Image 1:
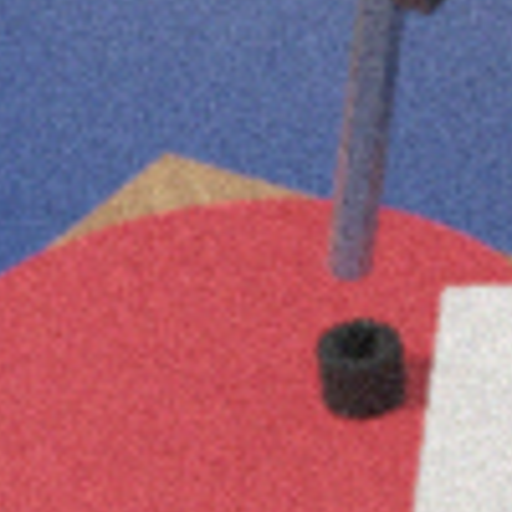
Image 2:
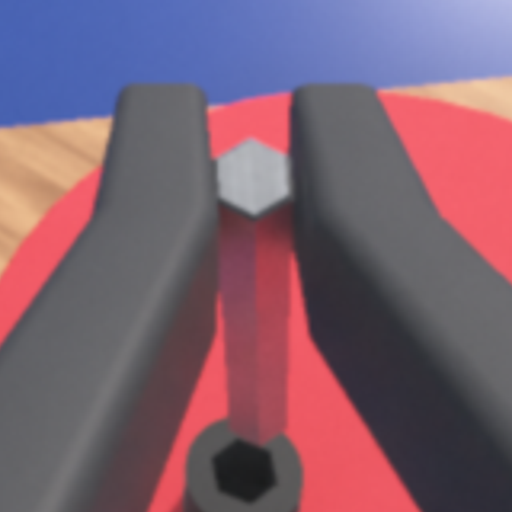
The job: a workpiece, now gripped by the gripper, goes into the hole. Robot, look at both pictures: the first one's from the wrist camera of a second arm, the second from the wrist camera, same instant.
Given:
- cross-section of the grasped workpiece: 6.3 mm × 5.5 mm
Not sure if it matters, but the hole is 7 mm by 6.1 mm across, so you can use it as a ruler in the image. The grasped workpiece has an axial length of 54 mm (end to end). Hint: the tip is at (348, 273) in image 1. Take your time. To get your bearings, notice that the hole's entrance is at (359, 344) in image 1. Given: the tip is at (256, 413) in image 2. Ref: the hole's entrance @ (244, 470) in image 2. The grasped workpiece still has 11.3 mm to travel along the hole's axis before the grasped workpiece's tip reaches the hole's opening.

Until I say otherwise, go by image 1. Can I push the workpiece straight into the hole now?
No. Tilt the workpiece's tail end 12 degrees left and 6 degrees to the near side, pivoting on its tip. Roll it 7 degrees counterclockwise, as seen from its tail end. Shift the workpiece 1 mm to the near side. Then guide it straight in.
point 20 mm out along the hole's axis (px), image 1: (345, 220)
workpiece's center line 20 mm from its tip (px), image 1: (365, 136)
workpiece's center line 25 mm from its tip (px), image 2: (255, 321)
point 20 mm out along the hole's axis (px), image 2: (254, 362)
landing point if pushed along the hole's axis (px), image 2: (250, 472)
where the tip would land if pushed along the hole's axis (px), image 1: (356, 341)
